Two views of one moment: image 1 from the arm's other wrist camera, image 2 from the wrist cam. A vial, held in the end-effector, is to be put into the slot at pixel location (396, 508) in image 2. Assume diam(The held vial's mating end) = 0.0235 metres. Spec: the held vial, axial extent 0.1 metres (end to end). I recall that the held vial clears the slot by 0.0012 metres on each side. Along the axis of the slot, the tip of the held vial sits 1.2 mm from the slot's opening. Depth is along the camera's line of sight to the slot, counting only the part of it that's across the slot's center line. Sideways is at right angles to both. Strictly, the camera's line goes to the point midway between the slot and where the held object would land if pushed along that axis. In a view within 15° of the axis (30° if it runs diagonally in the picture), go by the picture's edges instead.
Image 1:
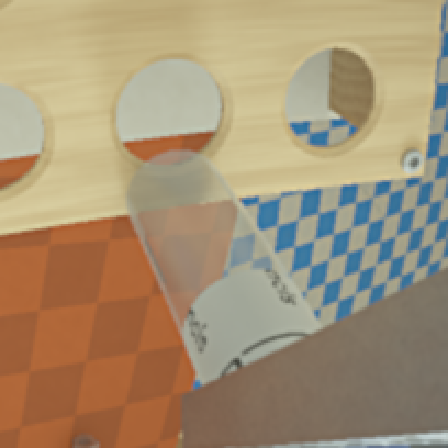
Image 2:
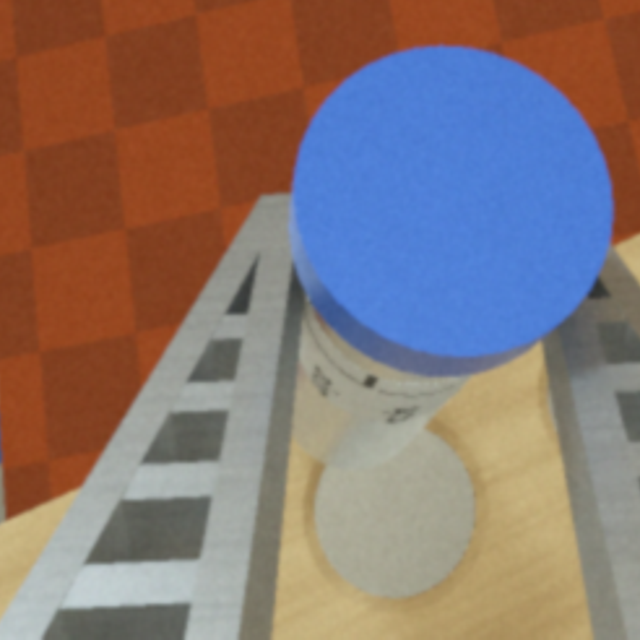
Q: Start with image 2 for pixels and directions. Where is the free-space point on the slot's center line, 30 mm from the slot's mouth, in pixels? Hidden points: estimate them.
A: (412, 510)

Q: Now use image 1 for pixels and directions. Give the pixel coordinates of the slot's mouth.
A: (173, 116)

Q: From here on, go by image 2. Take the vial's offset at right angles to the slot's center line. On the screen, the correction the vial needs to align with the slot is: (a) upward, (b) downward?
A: (b) downward

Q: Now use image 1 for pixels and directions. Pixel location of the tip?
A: (174, 193)

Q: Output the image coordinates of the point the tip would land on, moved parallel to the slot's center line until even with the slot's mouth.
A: (172, 191)

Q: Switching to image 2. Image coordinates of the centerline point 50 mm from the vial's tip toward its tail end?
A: (388, 323)

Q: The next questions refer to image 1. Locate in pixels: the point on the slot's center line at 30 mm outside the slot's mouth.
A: (228, 166)

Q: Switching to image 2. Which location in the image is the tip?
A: (353, 393)

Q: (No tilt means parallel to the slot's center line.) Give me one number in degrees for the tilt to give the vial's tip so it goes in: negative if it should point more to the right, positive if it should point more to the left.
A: -3°

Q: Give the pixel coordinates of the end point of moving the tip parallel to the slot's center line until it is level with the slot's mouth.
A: (352, 394)

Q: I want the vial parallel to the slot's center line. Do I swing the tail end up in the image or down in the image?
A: down

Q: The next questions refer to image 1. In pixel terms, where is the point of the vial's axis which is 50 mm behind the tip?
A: (245, 324)
